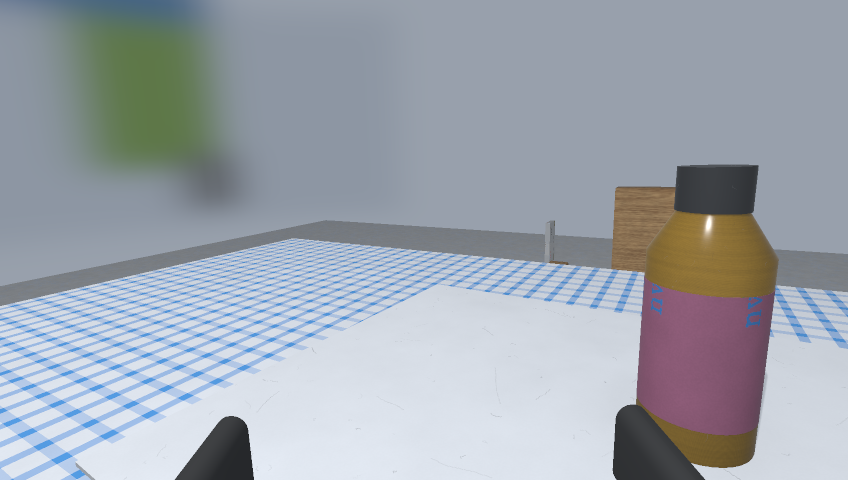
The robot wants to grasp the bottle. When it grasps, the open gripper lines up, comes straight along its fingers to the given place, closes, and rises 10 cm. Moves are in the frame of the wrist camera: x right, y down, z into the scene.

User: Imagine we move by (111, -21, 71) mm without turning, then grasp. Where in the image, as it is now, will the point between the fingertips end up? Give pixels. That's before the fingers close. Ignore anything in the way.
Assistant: (689, 320)

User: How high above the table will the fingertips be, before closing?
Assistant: 57 mm

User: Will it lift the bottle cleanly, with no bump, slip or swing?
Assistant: Yes.

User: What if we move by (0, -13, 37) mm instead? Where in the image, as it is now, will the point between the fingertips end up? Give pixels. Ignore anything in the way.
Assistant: (430, 361)

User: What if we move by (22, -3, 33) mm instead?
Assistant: (494, 394)

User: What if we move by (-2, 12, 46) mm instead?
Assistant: (424, 422)

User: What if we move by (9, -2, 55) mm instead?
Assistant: (452, 377)

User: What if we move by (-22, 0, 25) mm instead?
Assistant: (363, 412)

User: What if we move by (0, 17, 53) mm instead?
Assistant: (429, 426)
